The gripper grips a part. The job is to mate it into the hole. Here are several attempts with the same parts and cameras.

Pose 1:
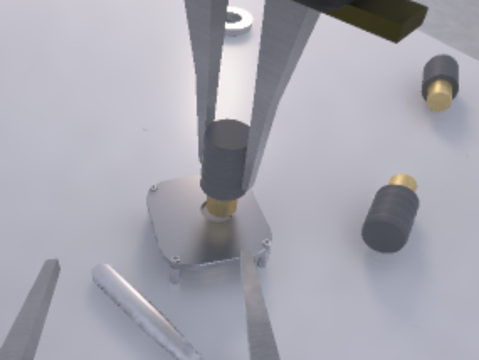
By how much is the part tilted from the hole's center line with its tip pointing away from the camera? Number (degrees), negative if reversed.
0.0
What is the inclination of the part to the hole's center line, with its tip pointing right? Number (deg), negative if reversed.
0.0
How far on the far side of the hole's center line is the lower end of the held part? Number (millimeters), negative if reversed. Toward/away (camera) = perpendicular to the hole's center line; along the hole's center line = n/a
0

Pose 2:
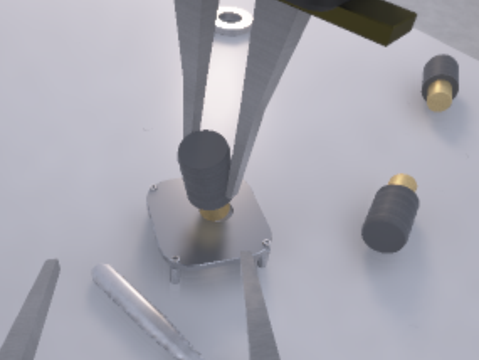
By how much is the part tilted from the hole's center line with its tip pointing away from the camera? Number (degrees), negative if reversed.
11.1
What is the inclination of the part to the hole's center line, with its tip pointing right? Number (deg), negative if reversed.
9.7
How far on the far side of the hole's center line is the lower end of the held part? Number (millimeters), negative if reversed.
-2

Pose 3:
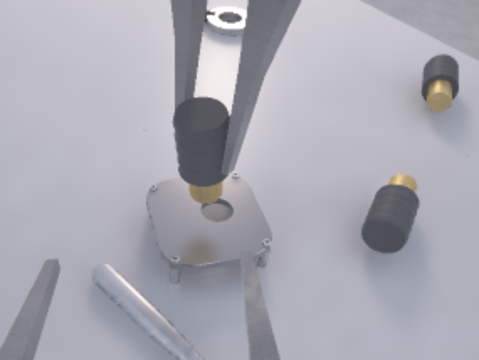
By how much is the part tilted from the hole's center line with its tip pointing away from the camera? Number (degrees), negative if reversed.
3.6
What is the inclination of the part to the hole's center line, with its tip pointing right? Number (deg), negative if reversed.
5.7
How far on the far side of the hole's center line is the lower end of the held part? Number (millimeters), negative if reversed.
-9

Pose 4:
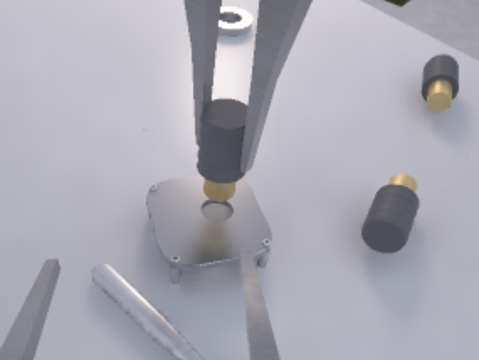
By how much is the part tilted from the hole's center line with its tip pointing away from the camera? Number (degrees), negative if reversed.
0.0
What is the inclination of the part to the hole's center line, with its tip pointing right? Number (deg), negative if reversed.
0.0
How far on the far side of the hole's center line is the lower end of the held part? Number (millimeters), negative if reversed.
0

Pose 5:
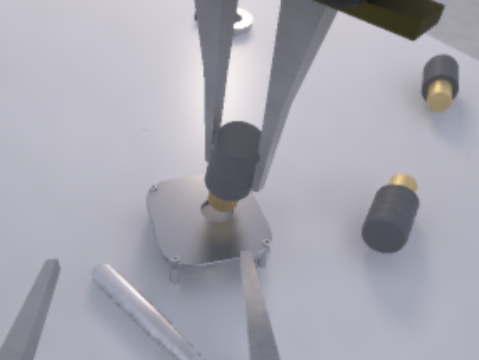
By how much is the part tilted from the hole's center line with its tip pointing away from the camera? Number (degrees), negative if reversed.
9.5
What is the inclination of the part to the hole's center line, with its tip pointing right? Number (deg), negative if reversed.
-6.5
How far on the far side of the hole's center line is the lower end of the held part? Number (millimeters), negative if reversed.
3

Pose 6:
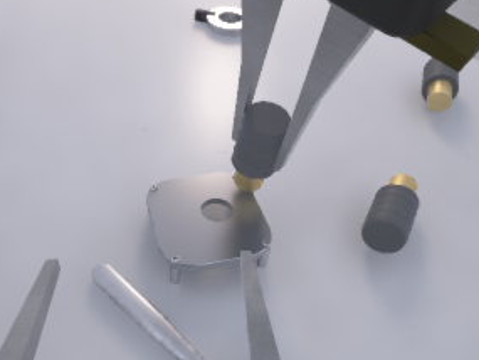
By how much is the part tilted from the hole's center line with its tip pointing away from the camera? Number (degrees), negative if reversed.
7.8
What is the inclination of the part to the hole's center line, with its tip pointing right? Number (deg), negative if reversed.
-5.5
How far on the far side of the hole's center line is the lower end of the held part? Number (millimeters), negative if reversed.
21
